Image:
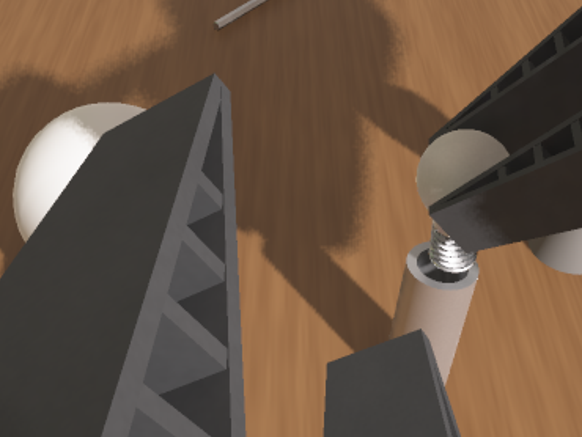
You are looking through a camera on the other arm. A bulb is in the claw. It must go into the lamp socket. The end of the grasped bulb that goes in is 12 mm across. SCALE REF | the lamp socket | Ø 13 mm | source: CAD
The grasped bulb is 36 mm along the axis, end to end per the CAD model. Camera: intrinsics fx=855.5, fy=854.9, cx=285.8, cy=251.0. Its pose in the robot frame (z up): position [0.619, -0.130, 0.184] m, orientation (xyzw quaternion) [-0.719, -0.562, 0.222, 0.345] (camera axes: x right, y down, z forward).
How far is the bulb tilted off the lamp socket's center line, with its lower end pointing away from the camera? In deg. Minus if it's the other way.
6

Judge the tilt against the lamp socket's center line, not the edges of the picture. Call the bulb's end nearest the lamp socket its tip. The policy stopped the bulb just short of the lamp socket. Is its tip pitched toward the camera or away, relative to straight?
Its tip is pitched away from the camera.

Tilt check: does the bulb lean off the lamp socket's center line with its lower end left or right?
Right

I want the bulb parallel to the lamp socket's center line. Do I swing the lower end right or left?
Left

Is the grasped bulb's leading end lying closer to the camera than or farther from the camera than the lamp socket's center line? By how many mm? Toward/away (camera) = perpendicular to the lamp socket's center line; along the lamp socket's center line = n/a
1 mm farther

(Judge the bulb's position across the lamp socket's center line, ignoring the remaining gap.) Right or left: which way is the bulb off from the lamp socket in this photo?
It's off to the right.

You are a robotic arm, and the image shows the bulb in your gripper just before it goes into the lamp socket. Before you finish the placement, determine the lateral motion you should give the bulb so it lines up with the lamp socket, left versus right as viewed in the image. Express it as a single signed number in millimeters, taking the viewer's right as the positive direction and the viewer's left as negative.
-2 mm

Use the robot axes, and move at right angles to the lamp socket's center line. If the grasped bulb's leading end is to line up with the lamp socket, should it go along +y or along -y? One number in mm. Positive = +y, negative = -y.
-2

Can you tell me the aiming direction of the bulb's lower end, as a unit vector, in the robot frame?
[-0.04, 0.11, -0.99]

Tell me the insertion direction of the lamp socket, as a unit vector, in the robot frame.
[0.00, 0.00, -1.00]
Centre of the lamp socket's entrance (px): (442, 264)
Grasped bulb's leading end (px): (452, 256)
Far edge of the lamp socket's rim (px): (447, 248)
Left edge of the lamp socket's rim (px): (417, 258)
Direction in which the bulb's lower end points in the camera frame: [0.03, 0.69, 0.72]
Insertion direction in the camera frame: [-0.07, 0.74, 0.66]
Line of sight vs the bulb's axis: 44°
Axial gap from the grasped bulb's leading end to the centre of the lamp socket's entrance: 3 mm
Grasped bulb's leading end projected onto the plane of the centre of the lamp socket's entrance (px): (450, 264)
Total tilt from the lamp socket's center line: 7°
